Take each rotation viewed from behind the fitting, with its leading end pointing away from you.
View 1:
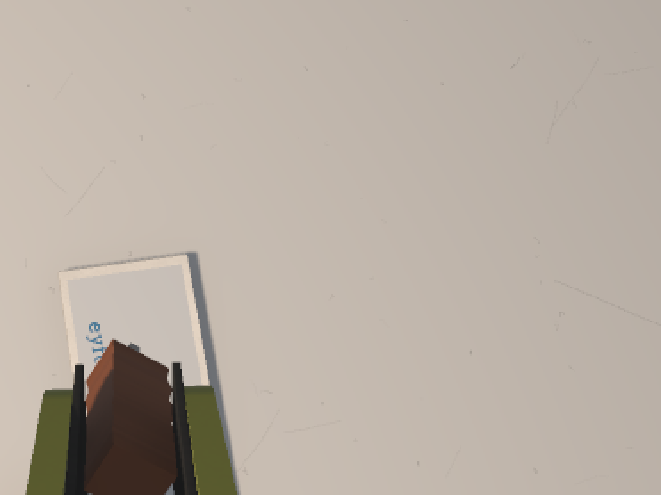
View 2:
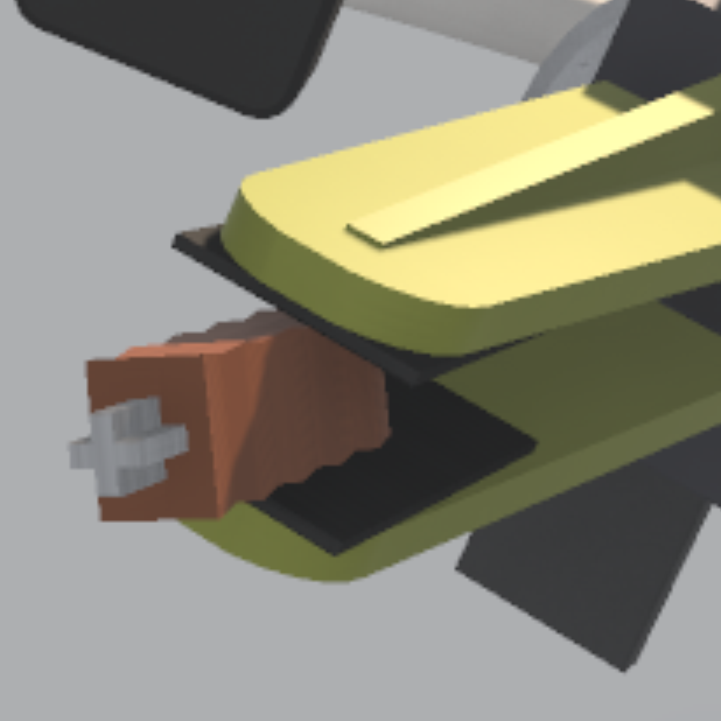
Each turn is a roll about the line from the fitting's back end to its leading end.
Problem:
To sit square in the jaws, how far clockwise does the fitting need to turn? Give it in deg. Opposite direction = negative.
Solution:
-32
